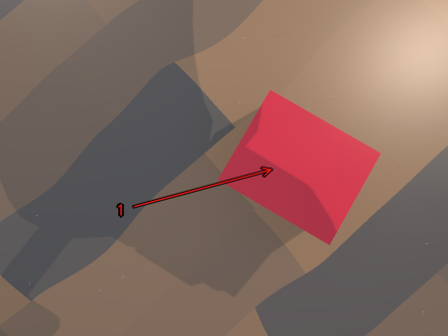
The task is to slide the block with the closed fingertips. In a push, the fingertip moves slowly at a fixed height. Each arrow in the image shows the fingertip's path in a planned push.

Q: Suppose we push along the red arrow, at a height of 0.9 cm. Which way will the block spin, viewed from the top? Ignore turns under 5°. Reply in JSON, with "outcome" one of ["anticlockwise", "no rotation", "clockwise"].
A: {"outcome": "clockwise"}
